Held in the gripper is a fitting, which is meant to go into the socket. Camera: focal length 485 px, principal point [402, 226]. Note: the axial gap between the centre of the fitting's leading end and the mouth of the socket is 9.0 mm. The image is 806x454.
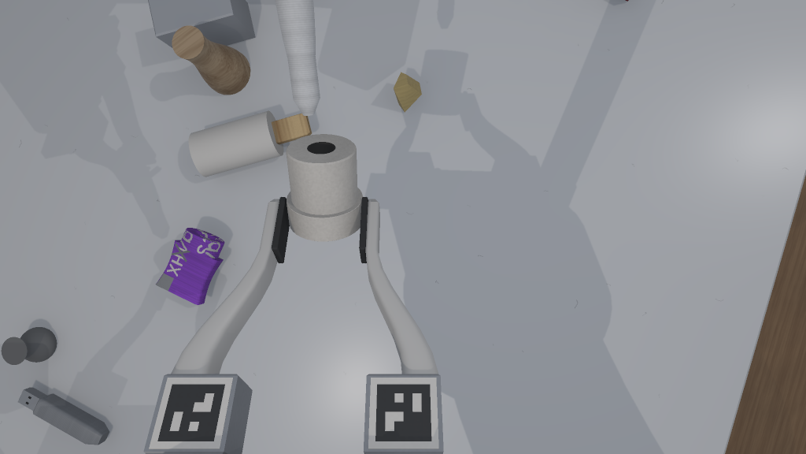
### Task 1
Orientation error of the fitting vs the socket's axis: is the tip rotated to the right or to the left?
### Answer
Right
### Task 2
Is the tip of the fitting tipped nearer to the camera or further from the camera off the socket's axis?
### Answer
Nearer
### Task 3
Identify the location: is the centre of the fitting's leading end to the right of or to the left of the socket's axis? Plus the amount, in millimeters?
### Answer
Left, 2.7 mm
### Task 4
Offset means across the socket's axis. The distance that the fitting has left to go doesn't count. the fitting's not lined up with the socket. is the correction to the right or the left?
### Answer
to the right
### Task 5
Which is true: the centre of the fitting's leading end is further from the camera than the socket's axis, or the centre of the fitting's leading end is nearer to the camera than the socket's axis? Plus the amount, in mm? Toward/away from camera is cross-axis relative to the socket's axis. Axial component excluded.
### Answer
Further, 1.7 mm
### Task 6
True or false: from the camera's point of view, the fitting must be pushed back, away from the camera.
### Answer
False
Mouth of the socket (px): [321, 147]
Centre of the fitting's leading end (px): [308, 114]
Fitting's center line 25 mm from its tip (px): [295, 12]
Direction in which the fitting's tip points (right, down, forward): [0.05, 0.92, 0.39]
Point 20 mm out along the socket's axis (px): [316, 75]
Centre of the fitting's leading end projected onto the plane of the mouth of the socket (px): [311, 145]
